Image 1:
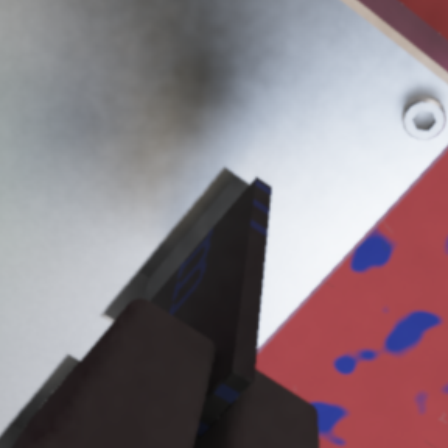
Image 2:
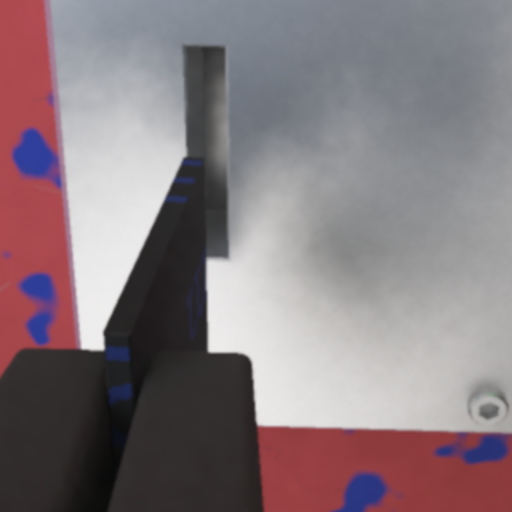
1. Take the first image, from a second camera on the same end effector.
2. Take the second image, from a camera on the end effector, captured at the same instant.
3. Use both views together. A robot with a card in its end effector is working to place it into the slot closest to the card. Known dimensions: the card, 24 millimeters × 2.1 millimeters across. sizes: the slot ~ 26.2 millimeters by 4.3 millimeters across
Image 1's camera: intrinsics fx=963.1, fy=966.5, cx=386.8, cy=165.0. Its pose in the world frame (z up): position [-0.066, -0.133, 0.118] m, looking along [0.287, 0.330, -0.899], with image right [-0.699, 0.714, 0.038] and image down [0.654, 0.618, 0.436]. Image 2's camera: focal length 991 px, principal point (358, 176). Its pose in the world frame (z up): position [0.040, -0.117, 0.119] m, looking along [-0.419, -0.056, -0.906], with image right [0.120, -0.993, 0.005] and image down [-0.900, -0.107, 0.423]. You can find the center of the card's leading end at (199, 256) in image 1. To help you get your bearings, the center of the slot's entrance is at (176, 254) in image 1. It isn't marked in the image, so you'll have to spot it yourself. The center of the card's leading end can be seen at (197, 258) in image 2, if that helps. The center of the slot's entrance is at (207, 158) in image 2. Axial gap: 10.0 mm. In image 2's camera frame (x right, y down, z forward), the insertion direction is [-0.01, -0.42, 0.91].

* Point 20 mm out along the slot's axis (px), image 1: (145, 354)
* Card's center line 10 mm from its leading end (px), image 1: (188, 309)
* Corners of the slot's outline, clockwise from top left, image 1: (224, 169), (254, 189), (131, 332), (102, 315)
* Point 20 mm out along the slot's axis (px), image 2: (179, 243)
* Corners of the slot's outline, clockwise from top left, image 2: (185, 46), (225, 47), (228, 259), (192, 258)
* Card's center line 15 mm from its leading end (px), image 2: (169, 338)
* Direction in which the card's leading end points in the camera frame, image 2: [0.03, -0.42, 0.91]
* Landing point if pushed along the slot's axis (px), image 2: (209, 215)
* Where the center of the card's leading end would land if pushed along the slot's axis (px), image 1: (210, 212)
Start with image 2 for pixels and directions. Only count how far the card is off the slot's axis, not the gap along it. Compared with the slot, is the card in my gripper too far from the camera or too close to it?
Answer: It's too far from the camera.
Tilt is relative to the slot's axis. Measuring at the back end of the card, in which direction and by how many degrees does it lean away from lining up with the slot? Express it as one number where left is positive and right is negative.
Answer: +1.8°
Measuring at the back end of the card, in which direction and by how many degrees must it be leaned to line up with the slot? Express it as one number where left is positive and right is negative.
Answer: -1.8°
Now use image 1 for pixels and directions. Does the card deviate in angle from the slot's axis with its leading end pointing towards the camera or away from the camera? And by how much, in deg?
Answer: Towards, 0.8°
